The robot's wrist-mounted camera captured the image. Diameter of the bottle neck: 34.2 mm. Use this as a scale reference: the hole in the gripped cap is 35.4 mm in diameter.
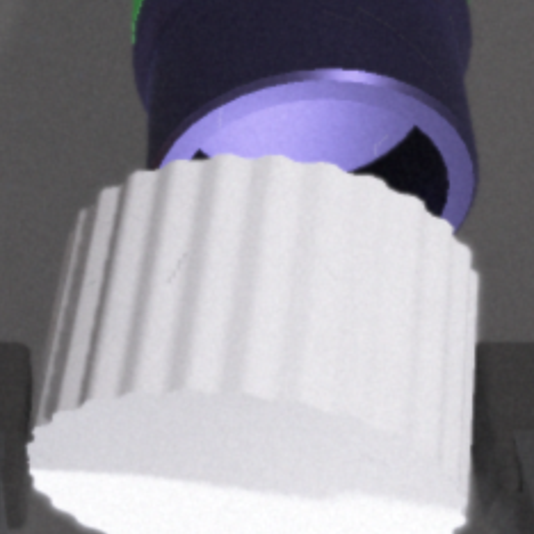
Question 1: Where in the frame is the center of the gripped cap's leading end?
(267, 281)
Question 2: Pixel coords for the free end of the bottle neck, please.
(310, 200)
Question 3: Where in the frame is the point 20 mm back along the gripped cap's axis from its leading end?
(243, 463)
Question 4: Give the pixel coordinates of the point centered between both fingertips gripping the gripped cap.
(248, 363)
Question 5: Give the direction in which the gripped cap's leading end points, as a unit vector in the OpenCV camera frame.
[0.16, -0.88, 0.44]
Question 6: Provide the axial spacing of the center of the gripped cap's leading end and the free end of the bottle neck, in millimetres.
10 mm
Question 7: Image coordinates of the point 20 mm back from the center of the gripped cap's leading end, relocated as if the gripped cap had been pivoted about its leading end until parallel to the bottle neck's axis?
(275, 452)
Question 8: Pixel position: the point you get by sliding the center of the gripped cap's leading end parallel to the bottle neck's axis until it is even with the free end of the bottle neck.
(263, 204)
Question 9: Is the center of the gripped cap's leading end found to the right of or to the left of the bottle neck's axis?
Left
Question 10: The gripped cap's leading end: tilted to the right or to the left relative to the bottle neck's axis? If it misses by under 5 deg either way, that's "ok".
Right
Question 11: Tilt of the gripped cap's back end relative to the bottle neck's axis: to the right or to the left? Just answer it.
Left
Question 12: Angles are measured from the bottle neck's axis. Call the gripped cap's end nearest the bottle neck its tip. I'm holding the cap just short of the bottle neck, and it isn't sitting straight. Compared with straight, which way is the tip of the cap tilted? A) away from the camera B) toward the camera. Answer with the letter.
B
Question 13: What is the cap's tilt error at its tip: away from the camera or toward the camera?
The tip is off by 6° toward the camera.
